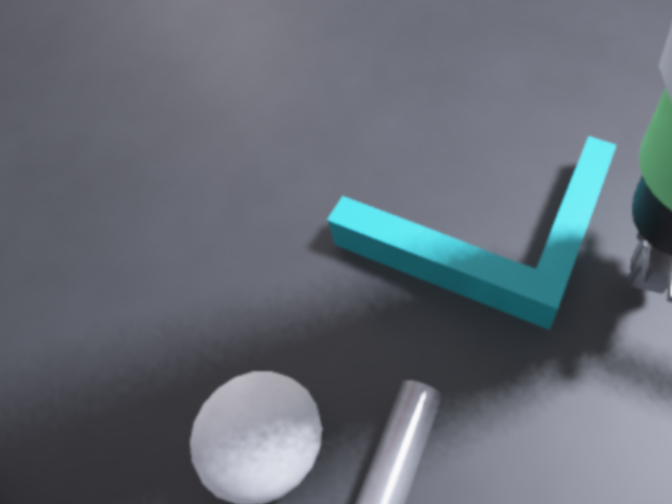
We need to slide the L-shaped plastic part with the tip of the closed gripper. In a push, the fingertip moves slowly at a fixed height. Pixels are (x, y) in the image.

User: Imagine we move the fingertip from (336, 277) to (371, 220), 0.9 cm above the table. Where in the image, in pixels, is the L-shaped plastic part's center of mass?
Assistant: (501, 241)

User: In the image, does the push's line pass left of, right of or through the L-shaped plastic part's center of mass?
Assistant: Left of it

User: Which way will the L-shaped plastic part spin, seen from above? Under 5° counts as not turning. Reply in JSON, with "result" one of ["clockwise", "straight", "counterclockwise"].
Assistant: {"result": "clockwise"}
